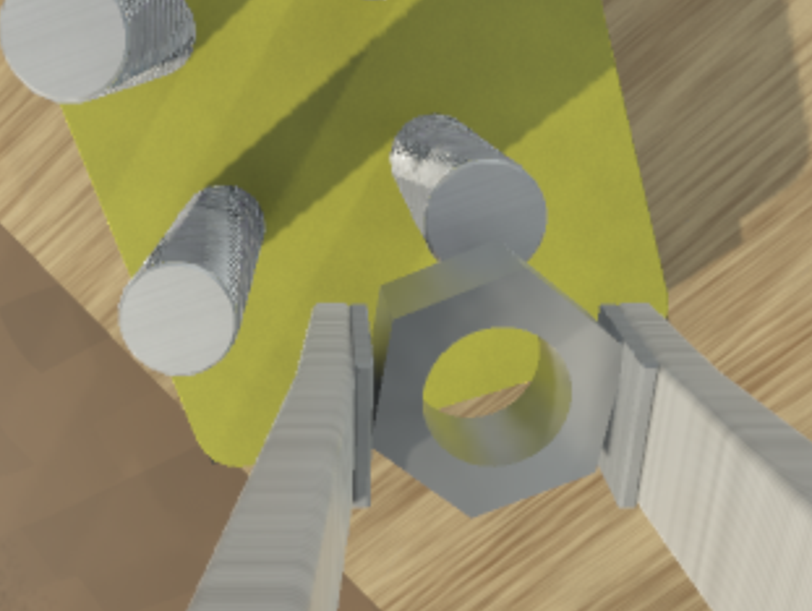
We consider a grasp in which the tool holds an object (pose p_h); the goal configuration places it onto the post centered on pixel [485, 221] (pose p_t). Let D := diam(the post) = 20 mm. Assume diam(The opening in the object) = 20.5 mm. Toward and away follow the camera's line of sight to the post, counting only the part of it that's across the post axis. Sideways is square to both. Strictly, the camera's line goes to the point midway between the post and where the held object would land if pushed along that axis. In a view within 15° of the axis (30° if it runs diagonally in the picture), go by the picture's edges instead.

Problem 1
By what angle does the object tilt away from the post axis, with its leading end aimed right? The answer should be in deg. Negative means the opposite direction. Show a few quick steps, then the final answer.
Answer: Leading end at [473, 356]
10 mm back along its center line: [486, 379]
If it were straight, that would be at [483, 379]
The difference has a component of 2.4 px right
At about 7.04 px/mm, that's 2.4 / 7.04 = 0.3 mm
Its tail end leans asin(0.3 / 10) = 2° that way, so its leading end points left
Answer: -2
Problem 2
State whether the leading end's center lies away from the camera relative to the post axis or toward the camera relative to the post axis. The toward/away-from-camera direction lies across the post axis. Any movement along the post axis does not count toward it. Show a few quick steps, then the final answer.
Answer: Leading end at [473, 356], post at [485, 221]
Gap along the axis ≈ 8.2 mm
Pushed straight on, it lands at [465, 339]
Its miss has a component of 91.1 px away from the camera
Scale that way ≈ 6.03 px/mm
Offset = 91.1 / 6.03 = 15.1 mm
Answer: Away
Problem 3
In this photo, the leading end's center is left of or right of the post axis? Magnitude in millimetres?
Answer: Left, 12.1 mm
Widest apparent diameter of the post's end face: 119 px
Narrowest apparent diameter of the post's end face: 112 px
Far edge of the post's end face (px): [513, 269]
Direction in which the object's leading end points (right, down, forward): [-0.04, -0.31, 0.95]
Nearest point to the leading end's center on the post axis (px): [495, 232]
